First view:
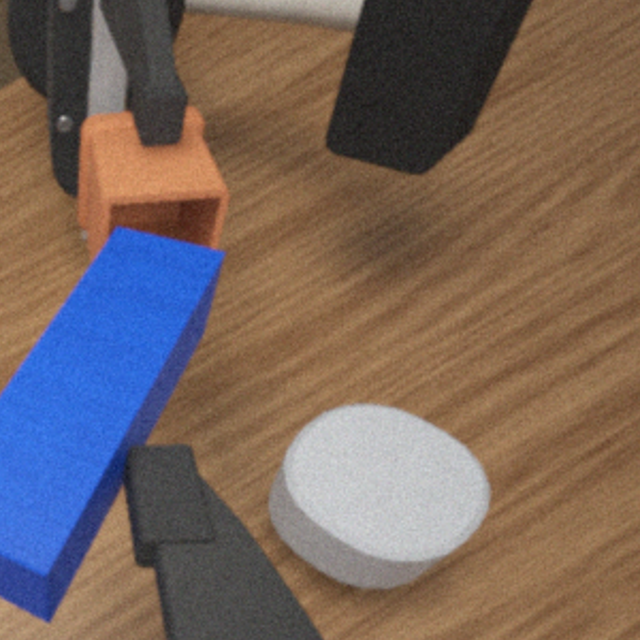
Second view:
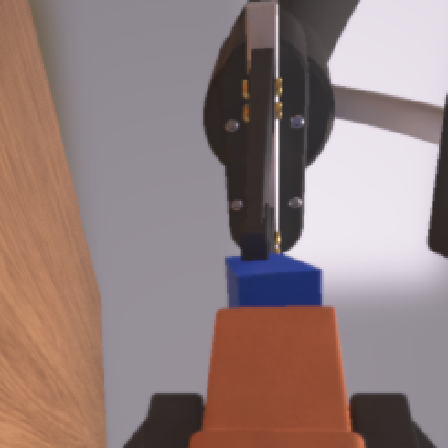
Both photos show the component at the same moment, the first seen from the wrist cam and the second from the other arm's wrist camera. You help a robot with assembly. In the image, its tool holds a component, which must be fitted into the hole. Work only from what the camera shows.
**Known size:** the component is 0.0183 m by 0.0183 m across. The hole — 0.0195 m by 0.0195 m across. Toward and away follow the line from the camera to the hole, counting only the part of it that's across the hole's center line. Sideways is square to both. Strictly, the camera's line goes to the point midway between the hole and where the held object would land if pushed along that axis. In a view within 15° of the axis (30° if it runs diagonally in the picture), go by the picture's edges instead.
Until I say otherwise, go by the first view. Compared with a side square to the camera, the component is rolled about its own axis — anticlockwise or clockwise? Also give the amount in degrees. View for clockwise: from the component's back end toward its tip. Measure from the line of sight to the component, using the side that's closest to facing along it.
anticlockwise, 16.6°
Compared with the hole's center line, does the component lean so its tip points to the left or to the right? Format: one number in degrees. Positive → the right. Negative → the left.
+30.0
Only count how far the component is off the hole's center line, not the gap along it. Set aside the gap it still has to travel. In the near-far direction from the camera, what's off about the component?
It's too near the camera.
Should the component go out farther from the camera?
Yes
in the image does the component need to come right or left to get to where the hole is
right
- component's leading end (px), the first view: [163, 280]
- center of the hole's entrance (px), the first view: [157, 249]
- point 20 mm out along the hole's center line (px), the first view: [175, 311]
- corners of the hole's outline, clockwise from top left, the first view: [110, 204], [221, 196], [200, 289], [102, 294]
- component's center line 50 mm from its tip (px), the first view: [30, 499]
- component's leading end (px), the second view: [281, 315]
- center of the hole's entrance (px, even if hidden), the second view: [275, 351]
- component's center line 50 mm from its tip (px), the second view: [257, 287]
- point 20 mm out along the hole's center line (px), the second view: [275, 290]
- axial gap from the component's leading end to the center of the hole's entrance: 12.5 mm
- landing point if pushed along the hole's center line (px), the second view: [281, 355]
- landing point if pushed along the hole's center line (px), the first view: [152, 243]
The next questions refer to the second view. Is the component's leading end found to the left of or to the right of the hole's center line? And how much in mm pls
right, 1.3 mm
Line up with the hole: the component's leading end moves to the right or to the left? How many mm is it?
left, 1.3 mm
